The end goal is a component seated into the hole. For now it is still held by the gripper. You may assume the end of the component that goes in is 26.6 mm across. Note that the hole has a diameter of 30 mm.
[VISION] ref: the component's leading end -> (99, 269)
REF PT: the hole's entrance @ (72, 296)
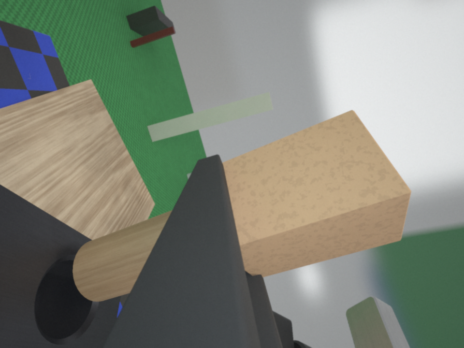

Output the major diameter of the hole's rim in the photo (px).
81

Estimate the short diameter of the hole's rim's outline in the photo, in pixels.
55

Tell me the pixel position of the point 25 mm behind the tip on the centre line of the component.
(144, 253)

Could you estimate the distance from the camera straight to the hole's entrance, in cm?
13.6 cm

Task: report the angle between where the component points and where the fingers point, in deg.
88.4

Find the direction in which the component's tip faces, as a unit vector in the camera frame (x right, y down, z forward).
[-0.90, 0.35, 0.25]

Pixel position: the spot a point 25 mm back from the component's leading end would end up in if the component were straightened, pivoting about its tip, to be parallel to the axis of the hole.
(149, 260)

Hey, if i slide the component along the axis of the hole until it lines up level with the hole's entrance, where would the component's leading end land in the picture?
(83, 272)

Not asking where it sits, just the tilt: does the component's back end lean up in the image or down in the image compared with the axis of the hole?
up

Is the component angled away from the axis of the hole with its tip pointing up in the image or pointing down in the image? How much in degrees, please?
6.2° down

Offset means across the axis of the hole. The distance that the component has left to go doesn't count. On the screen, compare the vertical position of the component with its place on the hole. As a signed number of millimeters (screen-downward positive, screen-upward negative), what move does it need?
+9.2 mm

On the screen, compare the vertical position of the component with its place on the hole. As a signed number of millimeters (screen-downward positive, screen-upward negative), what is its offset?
-9.2 mm

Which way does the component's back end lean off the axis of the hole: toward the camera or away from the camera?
toward

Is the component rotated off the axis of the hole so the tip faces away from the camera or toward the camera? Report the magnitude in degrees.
7.2° away

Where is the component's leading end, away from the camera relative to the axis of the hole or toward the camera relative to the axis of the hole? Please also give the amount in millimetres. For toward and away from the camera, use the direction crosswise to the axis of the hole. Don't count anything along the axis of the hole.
6.6 mm away

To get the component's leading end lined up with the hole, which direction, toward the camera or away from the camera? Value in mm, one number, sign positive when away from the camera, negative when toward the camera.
-6.6

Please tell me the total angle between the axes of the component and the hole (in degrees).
9.5
